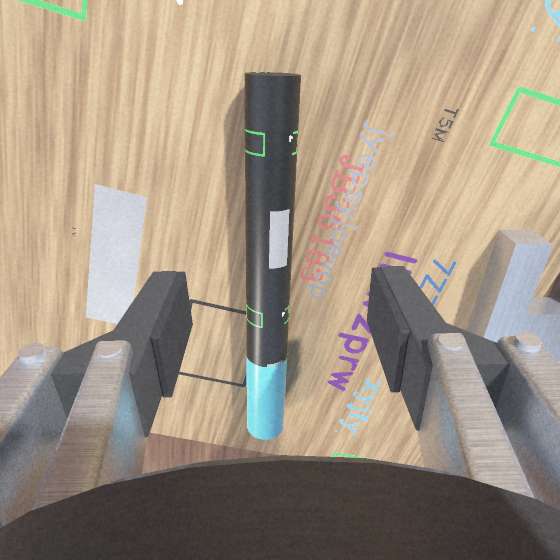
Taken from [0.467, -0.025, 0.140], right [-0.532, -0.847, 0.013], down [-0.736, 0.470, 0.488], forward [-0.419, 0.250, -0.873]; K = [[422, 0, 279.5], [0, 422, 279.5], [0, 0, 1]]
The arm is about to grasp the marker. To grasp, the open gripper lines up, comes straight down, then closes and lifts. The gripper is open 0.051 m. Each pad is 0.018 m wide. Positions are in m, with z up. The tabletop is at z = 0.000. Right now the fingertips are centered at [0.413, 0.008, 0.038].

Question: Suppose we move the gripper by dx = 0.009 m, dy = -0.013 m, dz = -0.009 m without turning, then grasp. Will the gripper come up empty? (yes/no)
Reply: yes

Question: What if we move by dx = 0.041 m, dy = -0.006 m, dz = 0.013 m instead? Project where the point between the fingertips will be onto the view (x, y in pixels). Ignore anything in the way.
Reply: [200, 179]

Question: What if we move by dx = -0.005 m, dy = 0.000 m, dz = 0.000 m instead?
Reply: [289, 309]
